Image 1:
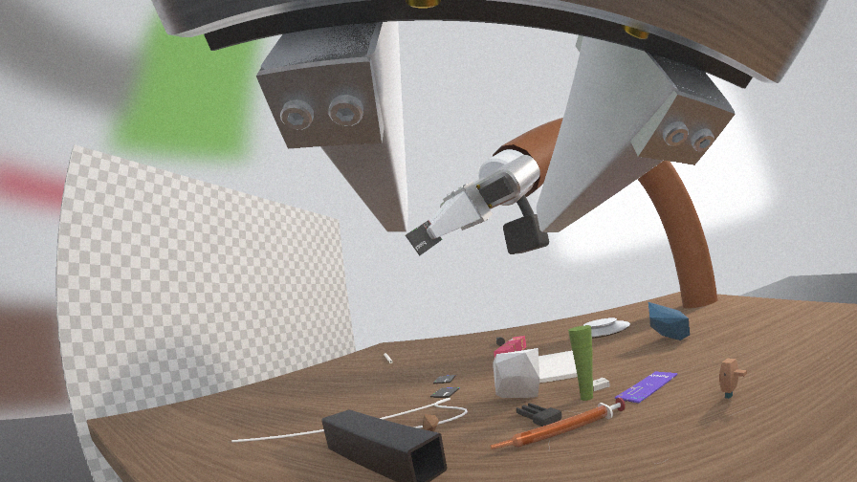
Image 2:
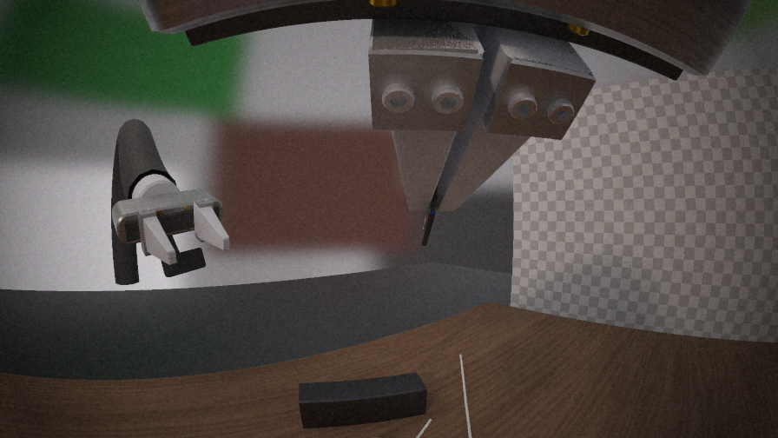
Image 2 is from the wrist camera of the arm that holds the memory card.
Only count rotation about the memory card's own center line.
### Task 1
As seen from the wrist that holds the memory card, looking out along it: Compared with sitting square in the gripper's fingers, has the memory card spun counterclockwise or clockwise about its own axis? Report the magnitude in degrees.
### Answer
clockwise, 7°

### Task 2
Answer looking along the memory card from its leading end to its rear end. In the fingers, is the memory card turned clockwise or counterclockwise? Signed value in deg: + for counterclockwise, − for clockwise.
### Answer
7

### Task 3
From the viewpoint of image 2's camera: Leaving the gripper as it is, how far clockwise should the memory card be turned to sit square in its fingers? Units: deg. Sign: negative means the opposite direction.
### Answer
-7

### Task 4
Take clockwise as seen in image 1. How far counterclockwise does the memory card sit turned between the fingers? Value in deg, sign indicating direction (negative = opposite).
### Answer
7
